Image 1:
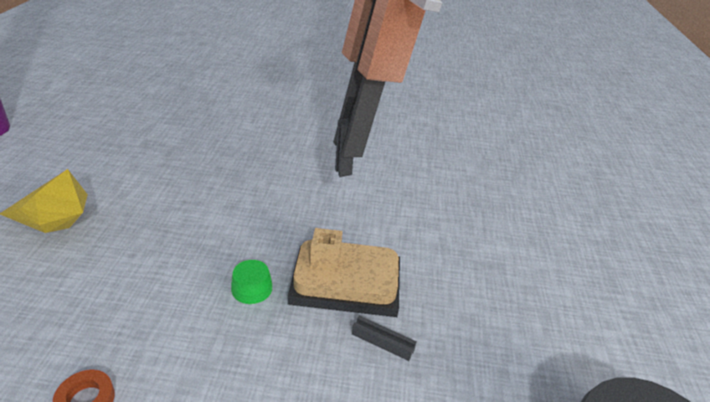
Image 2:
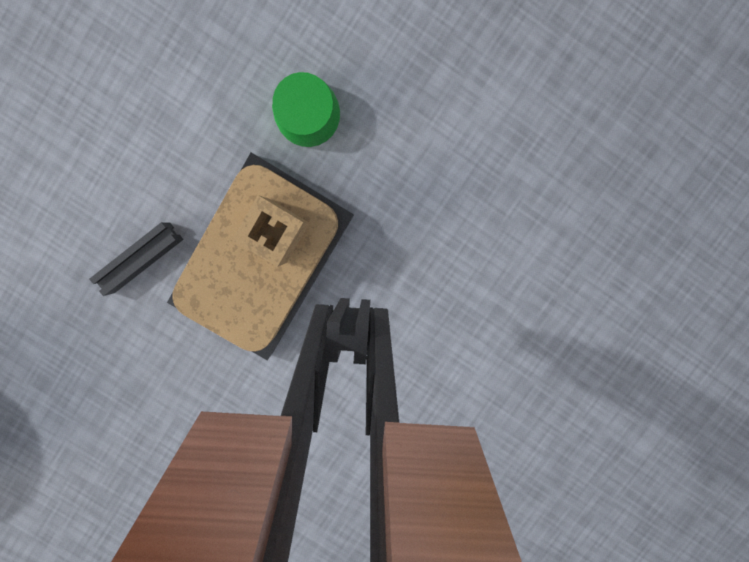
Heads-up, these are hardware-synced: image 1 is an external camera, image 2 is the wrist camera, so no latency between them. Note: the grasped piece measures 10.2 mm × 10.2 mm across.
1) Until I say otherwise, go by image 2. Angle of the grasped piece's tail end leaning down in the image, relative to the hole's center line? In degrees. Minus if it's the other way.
-1

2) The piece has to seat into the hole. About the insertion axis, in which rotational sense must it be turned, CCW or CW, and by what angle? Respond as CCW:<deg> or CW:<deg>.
CW:27

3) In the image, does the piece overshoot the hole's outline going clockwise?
No.

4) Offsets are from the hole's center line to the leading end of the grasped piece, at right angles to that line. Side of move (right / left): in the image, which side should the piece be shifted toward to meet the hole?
Left

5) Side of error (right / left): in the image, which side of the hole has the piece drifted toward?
Right

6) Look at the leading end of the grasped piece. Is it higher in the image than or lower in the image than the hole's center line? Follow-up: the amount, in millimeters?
lower, 27.9 mm

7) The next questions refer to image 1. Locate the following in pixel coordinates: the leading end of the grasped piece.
(343, 172)

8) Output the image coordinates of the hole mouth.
(327, 238)

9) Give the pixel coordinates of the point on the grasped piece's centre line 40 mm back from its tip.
(346, 127)

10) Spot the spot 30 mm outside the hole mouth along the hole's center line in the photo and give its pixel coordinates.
(328, 206)

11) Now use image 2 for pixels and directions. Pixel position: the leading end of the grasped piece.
(354, 313)

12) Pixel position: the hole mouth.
(267, 231)

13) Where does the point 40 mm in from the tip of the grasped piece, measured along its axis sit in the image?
(347, 339)

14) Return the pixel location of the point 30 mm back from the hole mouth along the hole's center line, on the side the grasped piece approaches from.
(248, 231)

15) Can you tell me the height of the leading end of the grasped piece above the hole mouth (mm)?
28.9 mm

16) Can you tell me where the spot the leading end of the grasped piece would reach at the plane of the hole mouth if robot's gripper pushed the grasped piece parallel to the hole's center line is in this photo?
(356, 300)

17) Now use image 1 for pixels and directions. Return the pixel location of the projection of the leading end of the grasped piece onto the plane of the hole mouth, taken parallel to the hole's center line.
(341, 202)

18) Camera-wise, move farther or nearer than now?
Nearer
